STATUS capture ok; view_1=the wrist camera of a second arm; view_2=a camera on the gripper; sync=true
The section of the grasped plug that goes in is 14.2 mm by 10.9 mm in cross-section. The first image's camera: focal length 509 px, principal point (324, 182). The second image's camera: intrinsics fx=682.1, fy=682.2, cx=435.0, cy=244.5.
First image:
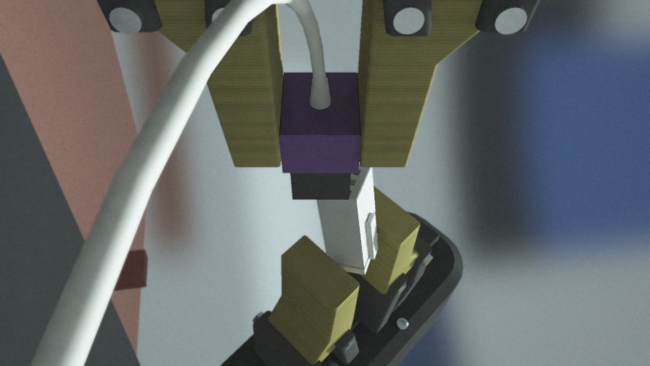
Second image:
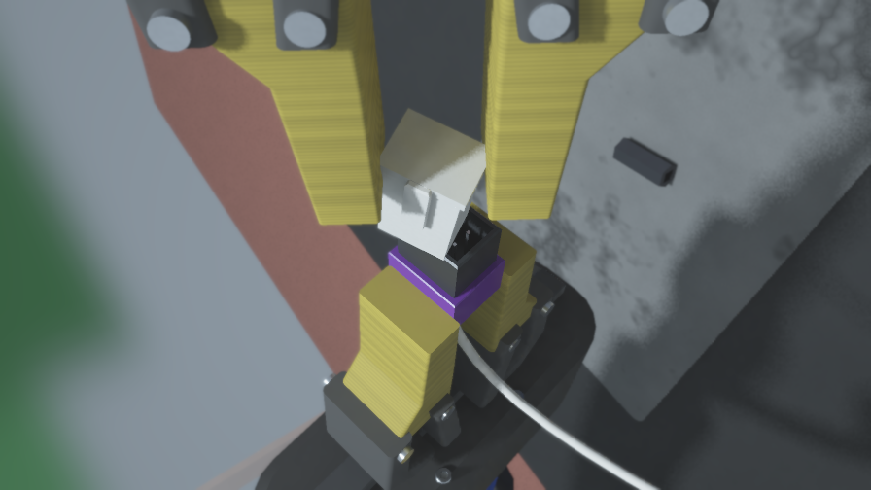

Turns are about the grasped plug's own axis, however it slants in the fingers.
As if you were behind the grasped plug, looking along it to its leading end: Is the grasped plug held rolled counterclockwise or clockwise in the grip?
Clockwise
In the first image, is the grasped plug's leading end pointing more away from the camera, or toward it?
Toward
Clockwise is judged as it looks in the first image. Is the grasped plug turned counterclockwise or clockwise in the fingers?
Counterclockwise
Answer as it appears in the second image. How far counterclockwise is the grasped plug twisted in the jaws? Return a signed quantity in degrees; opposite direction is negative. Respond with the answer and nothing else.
-27
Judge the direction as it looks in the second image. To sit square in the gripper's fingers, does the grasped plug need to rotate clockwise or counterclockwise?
Counterclockwise
